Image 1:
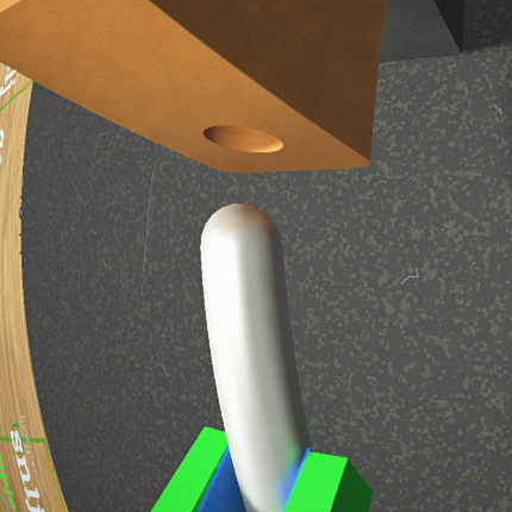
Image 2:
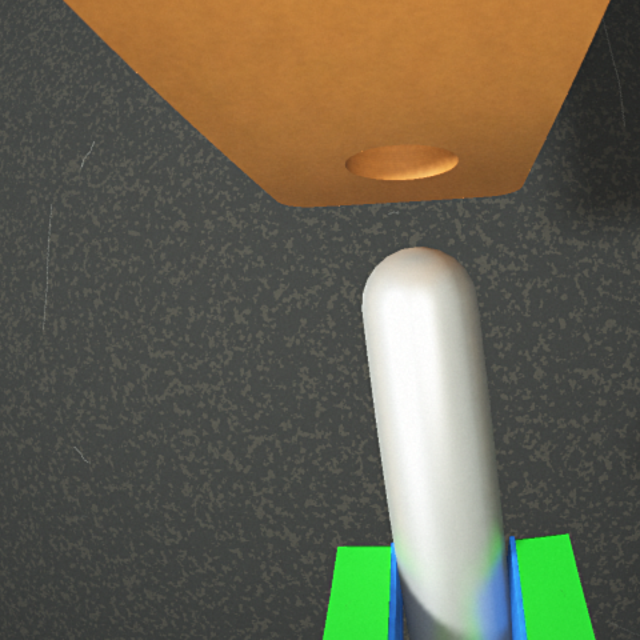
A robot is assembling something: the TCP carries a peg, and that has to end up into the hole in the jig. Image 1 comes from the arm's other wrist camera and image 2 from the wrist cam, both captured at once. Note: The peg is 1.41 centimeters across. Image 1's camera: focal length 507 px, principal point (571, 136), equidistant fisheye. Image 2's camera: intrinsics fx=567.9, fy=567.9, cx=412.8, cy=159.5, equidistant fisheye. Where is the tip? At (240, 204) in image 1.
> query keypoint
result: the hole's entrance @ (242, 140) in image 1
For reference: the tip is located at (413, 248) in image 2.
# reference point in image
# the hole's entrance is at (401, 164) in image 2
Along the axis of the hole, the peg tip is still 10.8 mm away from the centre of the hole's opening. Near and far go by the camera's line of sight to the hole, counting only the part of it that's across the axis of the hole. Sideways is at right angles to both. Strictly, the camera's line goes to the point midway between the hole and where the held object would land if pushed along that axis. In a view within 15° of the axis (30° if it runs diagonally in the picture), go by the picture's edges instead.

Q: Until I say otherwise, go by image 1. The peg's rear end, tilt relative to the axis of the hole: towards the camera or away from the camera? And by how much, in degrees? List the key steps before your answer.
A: Tip at (240, 204)
30 mm back along its center line: (258, 389)
If it were straight, that would be at (237, 391)
The difference has a component of 1.5 px away from the camera
At about 1.14 px/mm, that's 1.5 / 1.14 = 1.3 mm
Its rear end leans asin(1.3 / 30) = 2° that way, so its tip points towards the camera
=> Away, 2°
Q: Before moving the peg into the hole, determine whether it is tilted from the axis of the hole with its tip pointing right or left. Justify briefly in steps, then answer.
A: Tip at (240, 204)
30 mm back along its center line: (258, 389)
If it were straight, that would be at (237, 391)
The difference has a component of 21.9 px right
At about 5.98 px/mm, that's 21.9 / 5.98 = 3.7 mm
Its rear end leans asin(3.7 / 30) = 7° that way, so its tip points left
=> Left
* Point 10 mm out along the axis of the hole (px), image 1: (235, 199)
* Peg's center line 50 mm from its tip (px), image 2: (458, 608)
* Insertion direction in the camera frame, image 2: [-0.05, -0.95, 0.31]
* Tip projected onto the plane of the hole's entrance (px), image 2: (408, 164)
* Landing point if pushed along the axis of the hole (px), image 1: (247, 140)
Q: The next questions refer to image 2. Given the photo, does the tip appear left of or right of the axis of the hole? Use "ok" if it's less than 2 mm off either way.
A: ok
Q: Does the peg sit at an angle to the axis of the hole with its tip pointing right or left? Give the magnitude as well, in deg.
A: Left, 4°
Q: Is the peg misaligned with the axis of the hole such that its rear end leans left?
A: No
